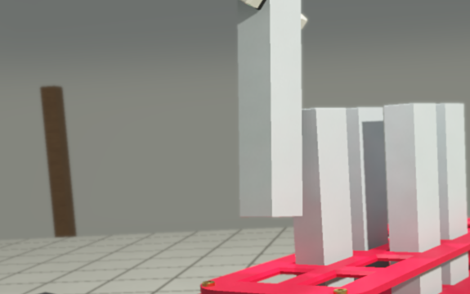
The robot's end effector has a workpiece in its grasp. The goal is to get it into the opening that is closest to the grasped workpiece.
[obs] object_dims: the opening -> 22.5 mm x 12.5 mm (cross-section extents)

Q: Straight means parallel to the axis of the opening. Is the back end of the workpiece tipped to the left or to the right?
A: right
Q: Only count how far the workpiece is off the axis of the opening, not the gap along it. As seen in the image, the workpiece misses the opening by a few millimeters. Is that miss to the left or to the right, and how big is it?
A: To the left, 1 mm
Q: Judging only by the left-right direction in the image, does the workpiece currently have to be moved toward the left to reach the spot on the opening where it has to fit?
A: No
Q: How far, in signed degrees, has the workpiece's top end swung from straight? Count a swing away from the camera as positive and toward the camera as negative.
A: +5.3°
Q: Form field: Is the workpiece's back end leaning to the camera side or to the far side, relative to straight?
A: The back end leans 5.3° to the far side.
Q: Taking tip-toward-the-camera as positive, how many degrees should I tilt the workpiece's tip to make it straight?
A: -5.3 degrees
